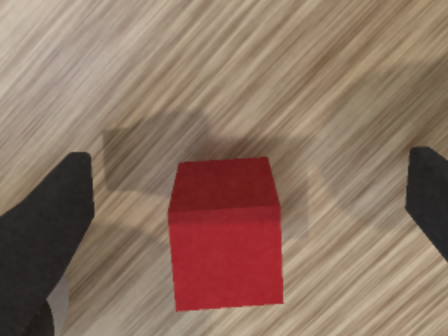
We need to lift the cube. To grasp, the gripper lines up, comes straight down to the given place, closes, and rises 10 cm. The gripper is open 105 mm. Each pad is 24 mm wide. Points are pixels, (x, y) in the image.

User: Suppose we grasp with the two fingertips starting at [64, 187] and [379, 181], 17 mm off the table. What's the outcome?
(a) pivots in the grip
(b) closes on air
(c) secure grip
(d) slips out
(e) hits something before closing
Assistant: c
